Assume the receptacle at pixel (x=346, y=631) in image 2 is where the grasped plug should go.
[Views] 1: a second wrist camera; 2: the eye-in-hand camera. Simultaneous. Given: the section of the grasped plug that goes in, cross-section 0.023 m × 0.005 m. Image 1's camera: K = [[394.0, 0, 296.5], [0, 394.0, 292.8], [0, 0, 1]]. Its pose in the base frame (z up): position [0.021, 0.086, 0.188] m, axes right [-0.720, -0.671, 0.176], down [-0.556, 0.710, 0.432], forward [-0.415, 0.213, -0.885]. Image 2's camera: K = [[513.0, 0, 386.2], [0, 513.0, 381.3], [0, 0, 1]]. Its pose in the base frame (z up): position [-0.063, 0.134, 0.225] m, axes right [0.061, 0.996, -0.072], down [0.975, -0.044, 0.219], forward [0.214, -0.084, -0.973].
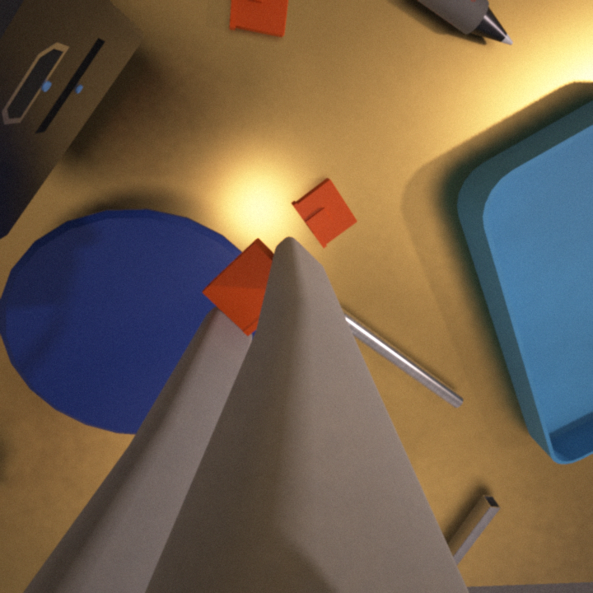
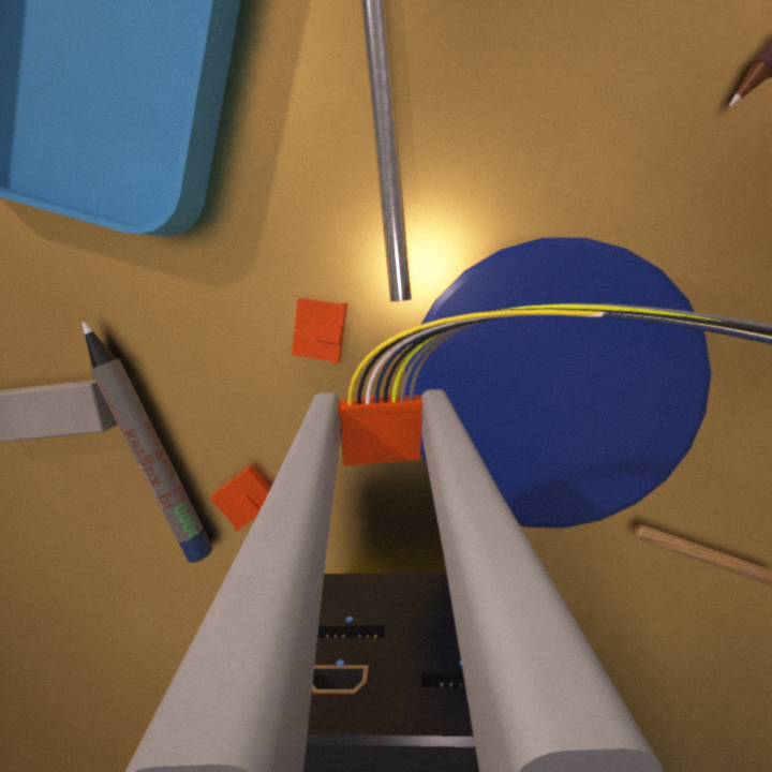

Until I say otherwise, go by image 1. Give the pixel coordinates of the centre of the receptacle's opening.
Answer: (69, 87)

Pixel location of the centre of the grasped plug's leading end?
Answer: (229, 264)

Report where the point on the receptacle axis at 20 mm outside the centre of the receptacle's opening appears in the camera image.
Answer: (154, 155)

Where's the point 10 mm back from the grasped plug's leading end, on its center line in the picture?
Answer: (253, 289)

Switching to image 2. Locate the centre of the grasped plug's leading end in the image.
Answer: (381, 458)

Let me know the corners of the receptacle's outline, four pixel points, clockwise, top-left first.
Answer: (311, 626), (385, 625), (384, 638), (307, 638)

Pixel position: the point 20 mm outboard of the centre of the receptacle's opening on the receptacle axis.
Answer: (341, 573)

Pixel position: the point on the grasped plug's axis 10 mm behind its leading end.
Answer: (380, 430)

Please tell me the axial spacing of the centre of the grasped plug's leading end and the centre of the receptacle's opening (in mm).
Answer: 52.3

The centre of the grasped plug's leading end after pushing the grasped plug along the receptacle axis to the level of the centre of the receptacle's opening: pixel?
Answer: (391, 611)

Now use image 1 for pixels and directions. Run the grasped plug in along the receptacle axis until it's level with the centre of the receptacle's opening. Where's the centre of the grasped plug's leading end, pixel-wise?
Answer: (53, 134)

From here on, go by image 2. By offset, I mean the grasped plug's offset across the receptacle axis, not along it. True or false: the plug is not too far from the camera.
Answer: False

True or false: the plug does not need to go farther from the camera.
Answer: True

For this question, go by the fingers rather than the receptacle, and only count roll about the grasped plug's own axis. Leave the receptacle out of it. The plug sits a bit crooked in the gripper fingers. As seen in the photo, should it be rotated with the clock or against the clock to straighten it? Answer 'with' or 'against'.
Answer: with

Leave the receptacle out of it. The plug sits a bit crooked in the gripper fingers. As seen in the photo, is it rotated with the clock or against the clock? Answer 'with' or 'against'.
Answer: against

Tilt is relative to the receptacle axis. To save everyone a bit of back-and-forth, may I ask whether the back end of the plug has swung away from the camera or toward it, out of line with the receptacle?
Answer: Toward

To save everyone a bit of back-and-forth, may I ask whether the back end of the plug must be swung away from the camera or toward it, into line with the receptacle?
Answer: Away

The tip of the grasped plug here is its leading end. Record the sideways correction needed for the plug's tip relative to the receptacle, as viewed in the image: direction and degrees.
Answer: Right, 2°

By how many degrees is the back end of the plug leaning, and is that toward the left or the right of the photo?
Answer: 2°, toward the right.

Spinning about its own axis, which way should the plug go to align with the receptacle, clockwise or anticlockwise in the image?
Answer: It should go clockwise.

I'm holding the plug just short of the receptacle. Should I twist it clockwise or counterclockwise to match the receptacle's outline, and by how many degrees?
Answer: Clockwise, 12 degrees.

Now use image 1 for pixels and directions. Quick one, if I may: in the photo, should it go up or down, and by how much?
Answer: Up, 10.4 mm

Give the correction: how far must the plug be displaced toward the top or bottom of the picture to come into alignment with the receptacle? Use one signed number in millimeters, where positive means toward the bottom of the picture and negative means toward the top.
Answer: -10.4 mm
